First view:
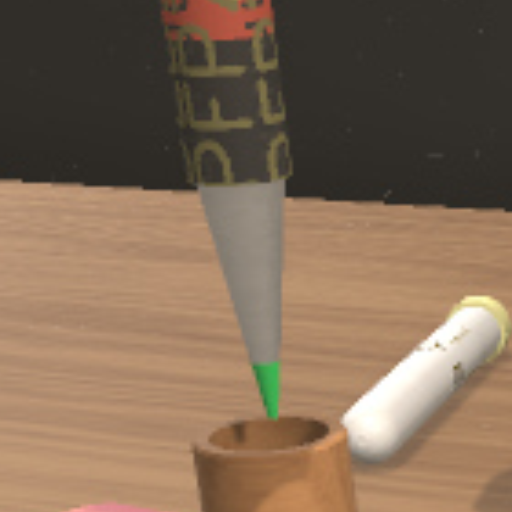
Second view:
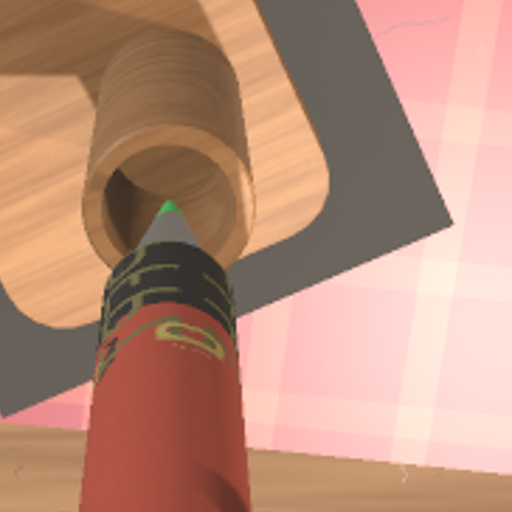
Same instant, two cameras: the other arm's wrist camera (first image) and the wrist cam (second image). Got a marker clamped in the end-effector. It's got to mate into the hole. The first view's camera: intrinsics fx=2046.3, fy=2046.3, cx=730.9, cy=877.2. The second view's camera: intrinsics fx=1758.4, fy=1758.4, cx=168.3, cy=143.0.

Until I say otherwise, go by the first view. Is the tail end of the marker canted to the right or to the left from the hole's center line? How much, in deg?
left, 0.1°
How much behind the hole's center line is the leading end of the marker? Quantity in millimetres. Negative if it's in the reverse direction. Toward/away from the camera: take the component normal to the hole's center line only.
0.7
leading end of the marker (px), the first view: [273, 418]
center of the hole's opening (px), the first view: [269, 434]
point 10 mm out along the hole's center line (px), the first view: [258, 350]
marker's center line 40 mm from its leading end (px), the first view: [223, 59]
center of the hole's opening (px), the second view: [168, 209]
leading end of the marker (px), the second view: [170, 205]
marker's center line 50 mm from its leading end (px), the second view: [166, 409]
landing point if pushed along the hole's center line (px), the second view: [170, 200]
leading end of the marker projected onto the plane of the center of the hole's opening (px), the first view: [275, 431]
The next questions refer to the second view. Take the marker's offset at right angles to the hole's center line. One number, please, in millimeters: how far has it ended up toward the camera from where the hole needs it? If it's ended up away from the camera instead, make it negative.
+1.0 mm
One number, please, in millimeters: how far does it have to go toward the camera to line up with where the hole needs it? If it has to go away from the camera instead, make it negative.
-1.0 mm
